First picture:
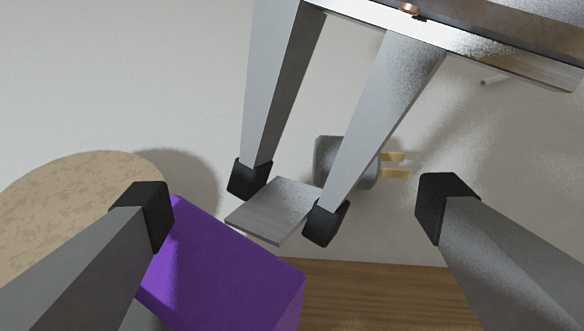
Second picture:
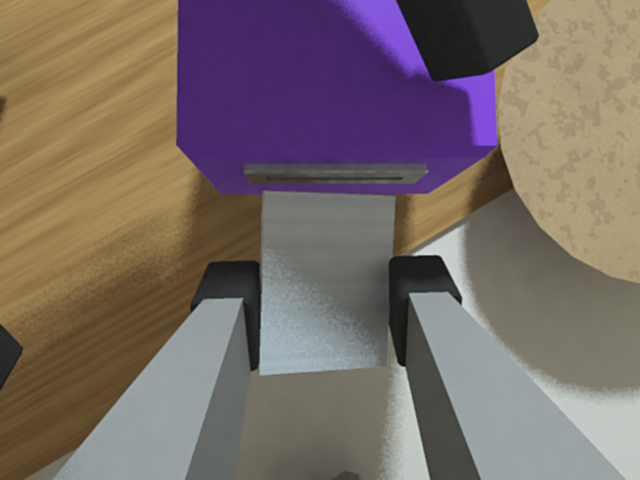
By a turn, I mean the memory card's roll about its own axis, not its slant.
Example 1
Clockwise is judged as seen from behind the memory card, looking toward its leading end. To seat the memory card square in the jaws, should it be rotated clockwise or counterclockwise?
Counterclockwise
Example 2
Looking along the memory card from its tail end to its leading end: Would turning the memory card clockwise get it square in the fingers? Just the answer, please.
No
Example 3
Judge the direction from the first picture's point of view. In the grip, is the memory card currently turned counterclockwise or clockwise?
Counterclockwise
